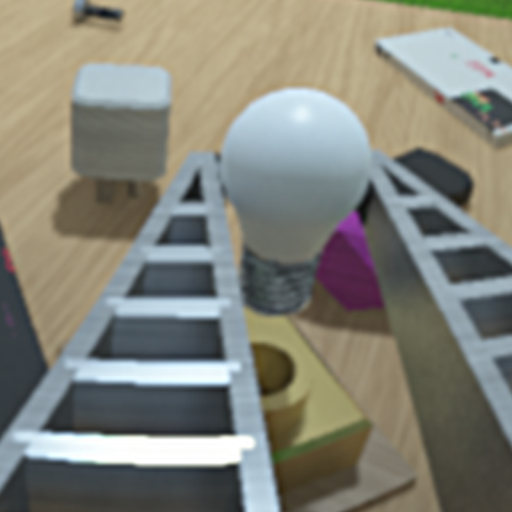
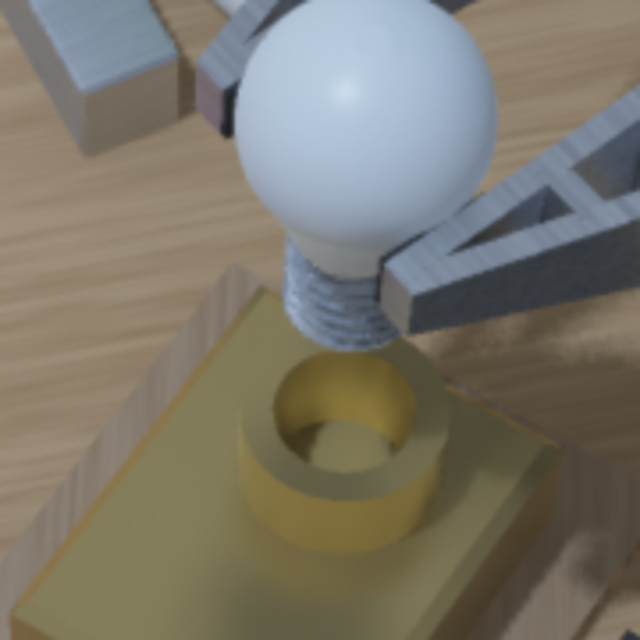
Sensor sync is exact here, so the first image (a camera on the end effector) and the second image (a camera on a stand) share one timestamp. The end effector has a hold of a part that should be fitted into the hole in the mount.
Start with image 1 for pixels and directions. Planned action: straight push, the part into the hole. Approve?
Yes. It's lined up and straight, so slide it straight in.
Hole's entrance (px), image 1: [258, 368]
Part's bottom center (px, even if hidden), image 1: [273, 293]
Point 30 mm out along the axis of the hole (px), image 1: [275, 281]
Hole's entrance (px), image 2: [344, 410]
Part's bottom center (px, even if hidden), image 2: [351, 297]
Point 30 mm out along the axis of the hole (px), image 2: [355, 277]
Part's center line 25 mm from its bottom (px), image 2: [361, 176]
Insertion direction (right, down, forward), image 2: [0.05, 0.43, 0.90]
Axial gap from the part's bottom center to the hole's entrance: 26.0 mm
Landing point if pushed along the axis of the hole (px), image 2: [342, 411]
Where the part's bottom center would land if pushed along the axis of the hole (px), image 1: [258, 367]
